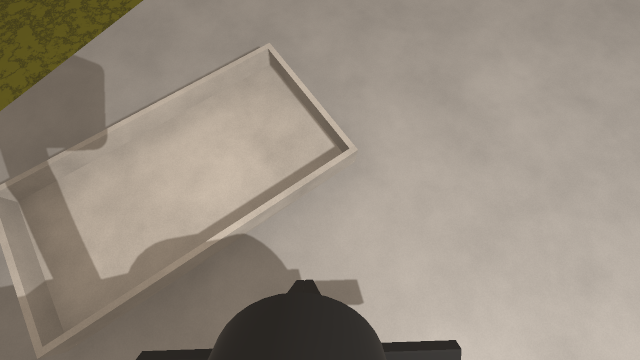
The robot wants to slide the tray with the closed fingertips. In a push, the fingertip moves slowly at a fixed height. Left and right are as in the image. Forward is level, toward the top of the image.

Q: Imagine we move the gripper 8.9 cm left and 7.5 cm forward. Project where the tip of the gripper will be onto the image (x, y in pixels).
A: (174, 168)

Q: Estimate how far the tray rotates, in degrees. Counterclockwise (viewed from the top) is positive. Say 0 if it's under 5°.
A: 0

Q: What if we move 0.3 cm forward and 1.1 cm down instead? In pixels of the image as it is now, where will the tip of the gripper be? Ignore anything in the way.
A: (306, 281)
